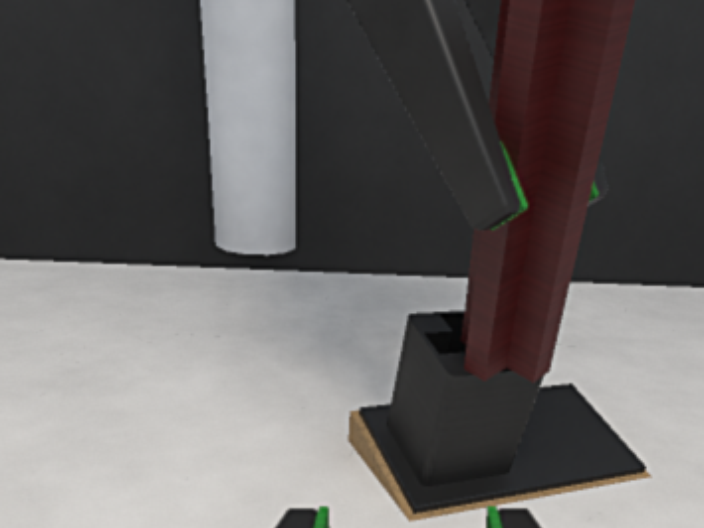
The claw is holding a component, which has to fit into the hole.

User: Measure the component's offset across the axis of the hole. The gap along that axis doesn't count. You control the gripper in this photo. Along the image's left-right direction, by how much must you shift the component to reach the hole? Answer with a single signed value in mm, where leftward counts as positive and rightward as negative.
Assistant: +10 mm

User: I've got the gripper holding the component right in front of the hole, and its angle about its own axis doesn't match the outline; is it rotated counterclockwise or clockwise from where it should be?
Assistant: It's rotated 23° counterclockwise from where it should be.

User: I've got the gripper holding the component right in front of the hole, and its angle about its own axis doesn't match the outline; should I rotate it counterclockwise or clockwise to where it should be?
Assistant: Rotate it 23° clockwise.

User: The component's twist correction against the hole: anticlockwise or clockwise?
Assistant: The twist correction is clockwise.

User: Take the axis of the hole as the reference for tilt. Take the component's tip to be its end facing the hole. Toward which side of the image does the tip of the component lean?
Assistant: Right

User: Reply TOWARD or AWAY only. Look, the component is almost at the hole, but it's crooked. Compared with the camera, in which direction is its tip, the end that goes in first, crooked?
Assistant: AWAY

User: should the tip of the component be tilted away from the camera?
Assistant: no

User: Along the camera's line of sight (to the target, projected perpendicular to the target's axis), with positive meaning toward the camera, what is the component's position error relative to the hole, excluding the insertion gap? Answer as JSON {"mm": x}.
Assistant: {"mm": 9}
